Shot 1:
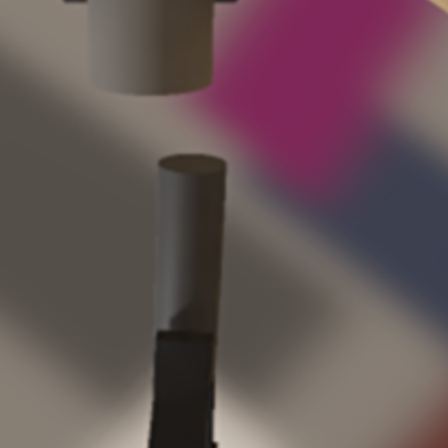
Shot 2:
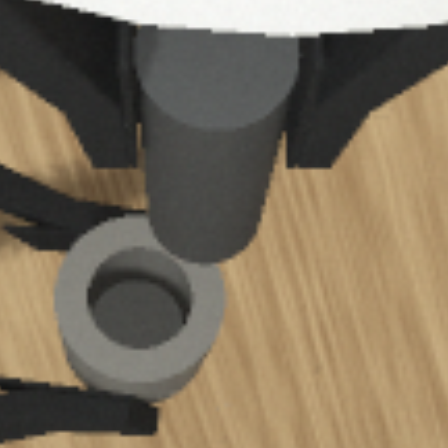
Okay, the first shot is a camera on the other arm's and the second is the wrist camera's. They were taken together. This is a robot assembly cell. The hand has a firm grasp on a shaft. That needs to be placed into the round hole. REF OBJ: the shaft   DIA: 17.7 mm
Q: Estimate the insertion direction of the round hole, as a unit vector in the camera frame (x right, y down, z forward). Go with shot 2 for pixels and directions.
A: [-0.06, 0.31, 0.95]
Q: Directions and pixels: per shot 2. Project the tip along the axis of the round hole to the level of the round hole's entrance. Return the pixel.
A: (194, 244)
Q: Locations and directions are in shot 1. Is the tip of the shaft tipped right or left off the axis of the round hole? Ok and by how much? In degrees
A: 0°
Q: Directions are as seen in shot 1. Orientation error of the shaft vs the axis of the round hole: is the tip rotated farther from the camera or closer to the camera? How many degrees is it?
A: 3° farther
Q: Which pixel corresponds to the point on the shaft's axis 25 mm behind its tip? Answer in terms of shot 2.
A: (208, 162)
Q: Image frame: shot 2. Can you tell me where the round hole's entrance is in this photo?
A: (139, 297)
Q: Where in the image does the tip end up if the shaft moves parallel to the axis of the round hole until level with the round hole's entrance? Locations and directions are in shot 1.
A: (194, 72)
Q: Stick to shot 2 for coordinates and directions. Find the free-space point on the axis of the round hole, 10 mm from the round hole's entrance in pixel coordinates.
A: (141, 286)
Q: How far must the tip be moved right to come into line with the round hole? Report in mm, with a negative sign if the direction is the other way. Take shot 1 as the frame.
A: -11
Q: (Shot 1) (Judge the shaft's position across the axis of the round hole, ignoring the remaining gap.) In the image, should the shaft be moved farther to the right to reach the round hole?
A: No
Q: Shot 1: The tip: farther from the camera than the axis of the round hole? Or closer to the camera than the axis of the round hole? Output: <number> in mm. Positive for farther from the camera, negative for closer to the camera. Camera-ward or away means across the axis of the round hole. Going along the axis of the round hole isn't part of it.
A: 8
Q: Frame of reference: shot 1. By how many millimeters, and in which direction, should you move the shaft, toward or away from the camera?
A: 8 mm toward the camera
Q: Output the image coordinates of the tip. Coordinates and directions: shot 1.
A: (192, 163)
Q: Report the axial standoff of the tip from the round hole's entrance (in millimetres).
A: 24
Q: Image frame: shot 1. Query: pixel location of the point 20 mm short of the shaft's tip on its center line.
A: (190, 234)
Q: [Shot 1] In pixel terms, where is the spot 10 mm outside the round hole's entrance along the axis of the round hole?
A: (150, 120)
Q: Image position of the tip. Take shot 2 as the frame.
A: (204, 209)
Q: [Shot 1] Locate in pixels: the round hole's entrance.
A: (150, 80)
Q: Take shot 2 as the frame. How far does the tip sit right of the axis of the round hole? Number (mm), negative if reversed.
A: 9
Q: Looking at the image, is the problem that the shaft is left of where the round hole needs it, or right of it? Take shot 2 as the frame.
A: It's right of it.
